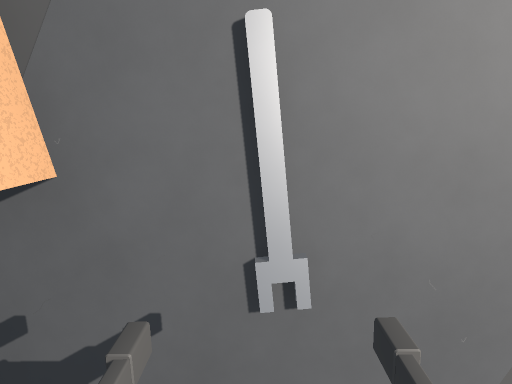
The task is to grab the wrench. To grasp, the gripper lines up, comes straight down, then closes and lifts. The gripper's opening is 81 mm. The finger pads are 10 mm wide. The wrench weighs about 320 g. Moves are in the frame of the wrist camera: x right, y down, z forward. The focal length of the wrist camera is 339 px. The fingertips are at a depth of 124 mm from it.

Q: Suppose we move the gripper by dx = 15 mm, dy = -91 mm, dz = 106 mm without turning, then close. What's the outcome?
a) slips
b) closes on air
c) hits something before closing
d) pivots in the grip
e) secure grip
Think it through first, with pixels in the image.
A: Open fingertips: (221, 136) and (340, 134)
Their height above the table: 7 mm
Way in: clear.
The fingers overlap it by 3 mm from their tips.
Width at the pads: 17 mm
Once gripped, the pads press on it head-on.
Weight: about 320 g
Center of mass: (273, 185), 34 mm horizontally from the middle of where it's gripped
The pads can hold that.
Answer: e

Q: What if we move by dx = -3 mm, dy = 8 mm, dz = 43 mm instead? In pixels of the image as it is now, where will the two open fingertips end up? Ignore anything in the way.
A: (172, 316) and (336, 313)
